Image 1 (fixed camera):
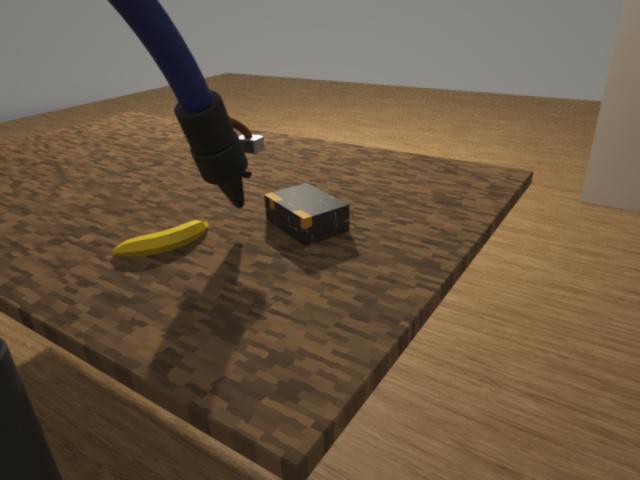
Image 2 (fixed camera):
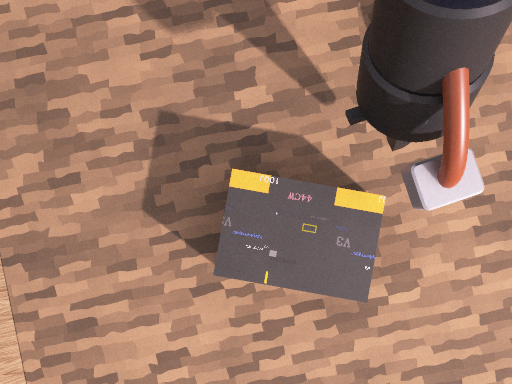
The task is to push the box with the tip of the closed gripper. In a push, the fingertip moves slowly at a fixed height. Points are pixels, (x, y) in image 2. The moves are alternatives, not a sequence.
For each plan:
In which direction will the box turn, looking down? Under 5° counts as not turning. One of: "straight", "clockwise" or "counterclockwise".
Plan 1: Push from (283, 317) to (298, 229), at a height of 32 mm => straight
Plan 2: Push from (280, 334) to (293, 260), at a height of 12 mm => straight
